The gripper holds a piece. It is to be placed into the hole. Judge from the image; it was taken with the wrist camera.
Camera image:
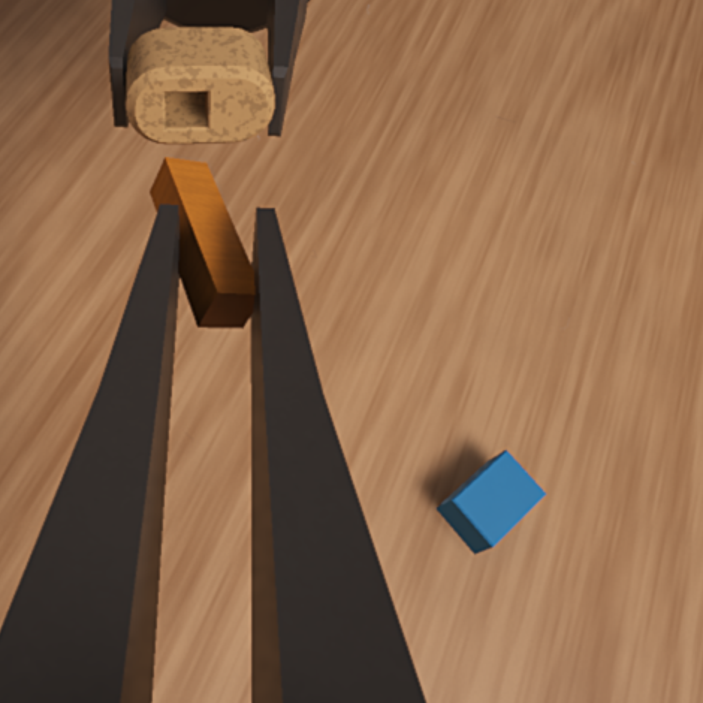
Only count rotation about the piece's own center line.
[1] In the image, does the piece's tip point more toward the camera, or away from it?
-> Away

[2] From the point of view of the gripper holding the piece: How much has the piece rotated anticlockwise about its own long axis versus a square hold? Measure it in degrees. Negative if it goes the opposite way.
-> -22

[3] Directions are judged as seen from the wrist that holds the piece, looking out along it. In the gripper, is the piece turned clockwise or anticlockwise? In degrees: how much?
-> Clockwise, 22°

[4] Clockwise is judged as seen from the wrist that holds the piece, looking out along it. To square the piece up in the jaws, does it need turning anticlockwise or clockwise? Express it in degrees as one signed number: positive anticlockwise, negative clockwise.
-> 22

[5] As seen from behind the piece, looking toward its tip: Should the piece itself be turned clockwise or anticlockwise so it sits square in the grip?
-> Anticlockwise
